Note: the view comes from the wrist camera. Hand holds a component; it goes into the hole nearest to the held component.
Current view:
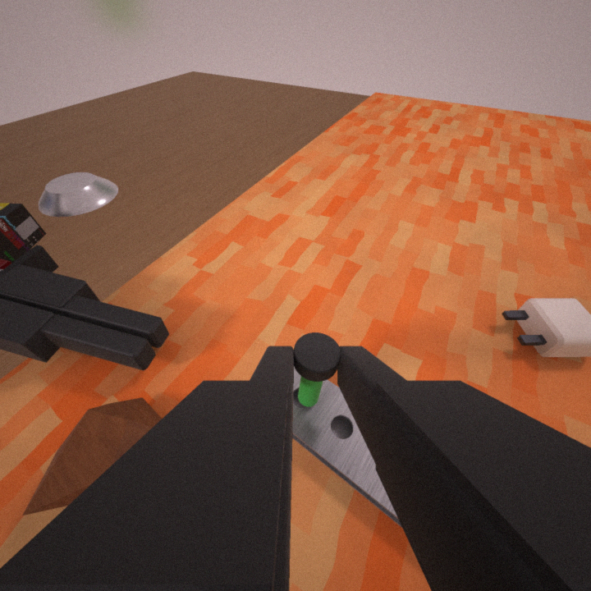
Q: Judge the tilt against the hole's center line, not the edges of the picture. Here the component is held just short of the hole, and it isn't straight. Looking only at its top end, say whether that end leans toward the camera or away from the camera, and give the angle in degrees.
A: Away from the camera, 4°

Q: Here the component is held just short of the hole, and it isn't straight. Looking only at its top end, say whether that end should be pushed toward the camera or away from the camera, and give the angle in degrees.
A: Toward the camera, 4°

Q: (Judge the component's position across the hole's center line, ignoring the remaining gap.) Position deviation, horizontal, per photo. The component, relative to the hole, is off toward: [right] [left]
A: Right

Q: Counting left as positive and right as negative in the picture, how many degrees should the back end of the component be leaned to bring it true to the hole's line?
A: 3°

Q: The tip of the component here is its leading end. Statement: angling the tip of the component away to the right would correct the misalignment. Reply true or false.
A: true

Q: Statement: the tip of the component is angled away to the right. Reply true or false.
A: false
